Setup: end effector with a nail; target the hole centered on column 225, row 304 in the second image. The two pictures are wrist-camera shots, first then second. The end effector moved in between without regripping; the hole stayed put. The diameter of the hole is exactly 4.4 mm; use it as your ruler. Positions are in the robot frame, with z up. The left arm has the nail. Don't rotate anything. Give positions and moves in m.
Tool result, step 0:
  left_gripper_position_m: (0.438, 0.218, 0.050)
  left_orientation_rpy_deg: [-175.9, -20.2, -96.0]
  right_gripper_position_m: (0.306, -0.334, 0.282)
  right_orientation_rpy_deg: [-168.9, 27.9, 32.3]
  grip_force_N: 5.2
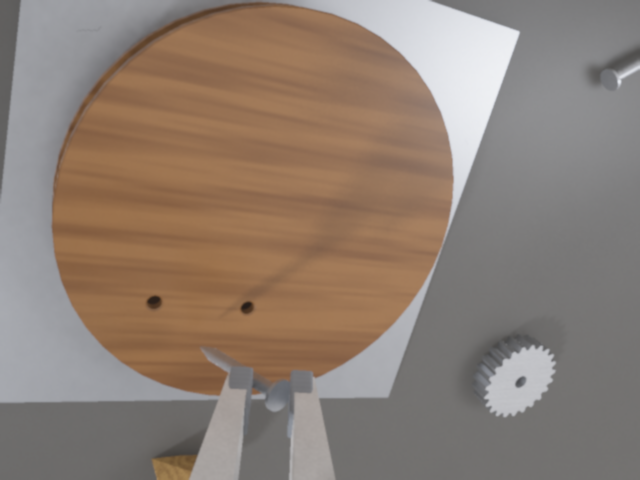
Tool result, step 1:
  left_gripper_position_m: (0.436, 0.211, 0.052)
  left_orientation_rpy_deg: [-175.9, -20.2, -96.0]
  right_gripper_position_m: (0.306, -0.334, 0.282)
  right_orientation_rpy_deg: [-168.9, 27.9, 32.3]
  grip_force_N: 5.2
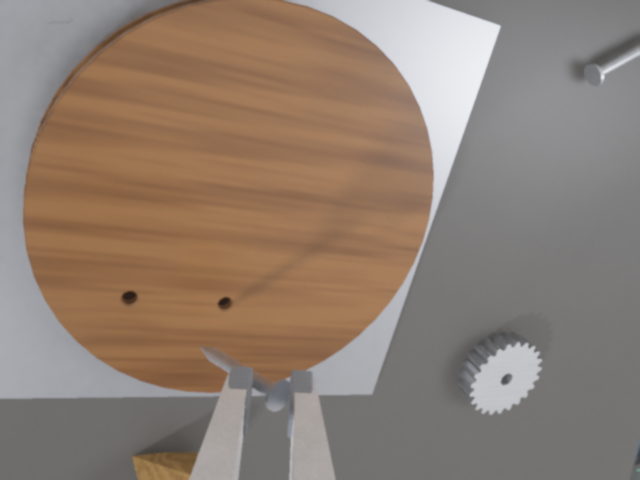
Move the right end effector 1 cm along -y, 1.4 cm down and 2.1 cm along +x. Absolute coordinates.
(0.327, -0.344, 0.268)
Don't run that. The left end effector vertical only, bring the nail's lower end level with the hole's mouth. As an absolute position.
(0.436, 0.211, 0.044)
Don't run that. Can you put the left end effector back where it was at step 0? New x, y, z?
(0.438, 0.218, 0.050)
